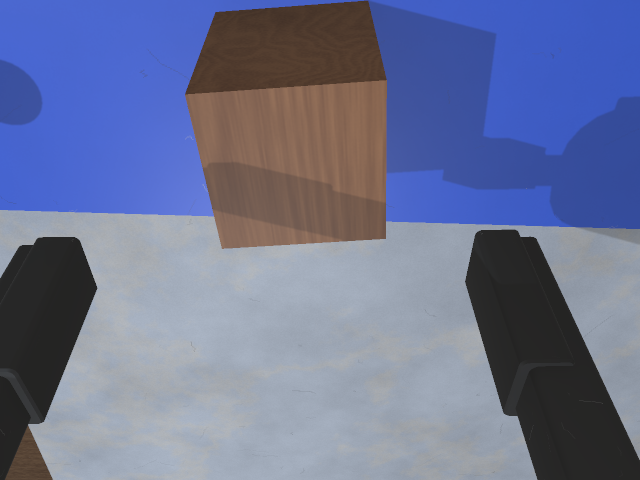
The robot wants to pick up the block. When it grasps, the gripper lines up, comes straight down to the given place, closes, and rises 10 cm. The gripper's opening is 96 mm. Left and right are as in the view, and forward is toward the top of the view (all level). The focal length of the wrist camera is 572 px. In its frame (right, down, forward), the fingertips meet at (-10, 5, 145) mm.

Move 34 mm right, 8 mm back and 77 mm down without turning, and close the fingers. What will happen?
A finger hits the block on the way in.

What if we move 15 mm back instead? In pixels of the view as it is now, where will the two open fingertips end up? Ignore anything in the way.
(103, 304) and (460, 298)

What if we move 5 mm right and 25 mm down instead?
(134, 203) and (468, 198)

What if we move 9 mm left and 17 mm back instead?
(72, 309) and (426, 303)

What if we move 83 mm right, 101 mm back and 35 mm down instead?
(378, 384) and (609, 380)

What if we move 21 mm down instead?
(111, 213) and (453, 207)

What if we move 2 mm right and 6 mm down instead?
(104, 248) and (472, 242)

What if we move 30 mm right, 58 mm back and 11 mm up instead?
(229, 429) and (544, 423)
